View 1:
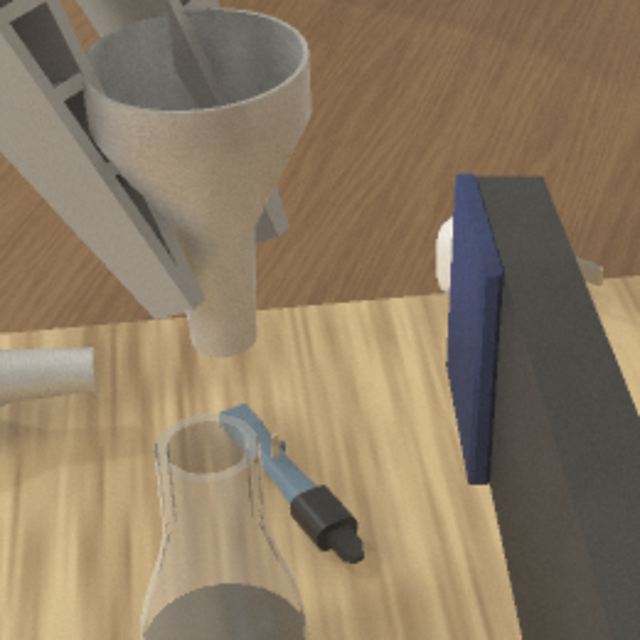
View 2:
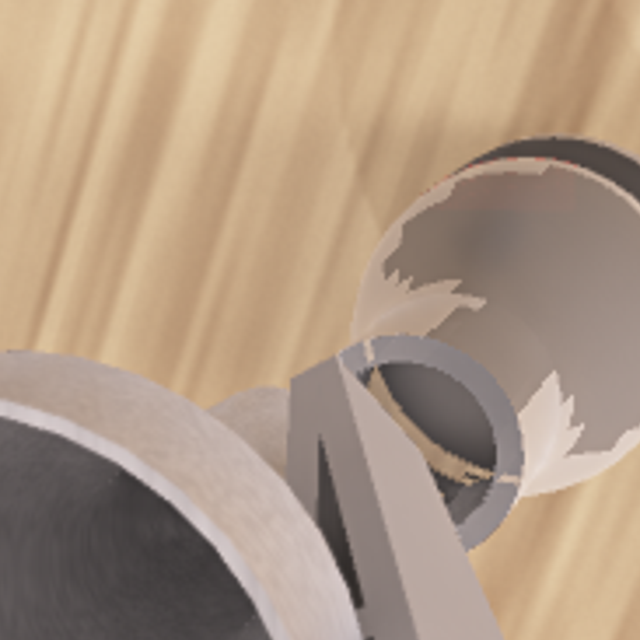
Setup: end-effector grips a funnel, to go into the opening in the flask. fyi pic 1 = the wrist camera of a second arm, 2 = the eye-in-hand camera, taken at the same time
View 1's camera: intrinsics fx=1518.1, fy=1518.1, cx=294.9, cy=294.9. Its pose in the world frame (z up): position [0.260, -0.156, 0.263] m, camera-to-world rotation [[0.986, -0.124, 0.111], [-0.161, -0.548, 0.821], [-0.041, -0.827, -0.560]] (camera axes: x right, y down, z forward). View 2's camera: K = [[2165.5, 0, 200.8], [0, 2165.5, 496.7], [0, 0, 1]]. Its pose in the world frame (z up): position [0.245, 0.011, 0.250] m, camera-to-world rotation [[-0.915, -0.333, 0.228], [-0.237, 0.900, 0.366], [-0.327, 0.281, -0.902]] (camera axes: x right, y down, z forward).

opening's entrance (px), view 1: (207, 446)
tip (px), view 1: (224, 337)
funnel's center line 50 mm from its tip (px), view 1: (197, 90)
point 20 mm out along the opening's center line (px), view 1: (199, 364)
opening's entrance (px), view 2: (406, 451)
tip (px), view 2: (272, 463)
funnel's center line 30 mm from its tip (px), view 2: (138, 588)
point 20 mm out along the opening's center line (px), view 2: (344, 518)
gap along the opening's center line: 29 mm
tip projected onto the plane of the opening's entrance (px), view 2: (374, 372)
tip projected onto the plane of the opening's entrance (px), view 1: (234, 462)
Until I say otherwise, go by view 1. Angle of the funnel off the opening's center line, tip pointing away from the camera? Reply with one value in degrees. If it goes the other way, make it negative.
1
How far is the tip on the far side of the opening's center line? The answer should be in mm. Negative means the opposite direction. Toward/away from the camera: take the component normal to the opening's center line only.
-5
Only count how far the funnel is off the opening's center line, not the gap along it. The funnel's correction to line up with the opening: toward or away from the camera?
Away
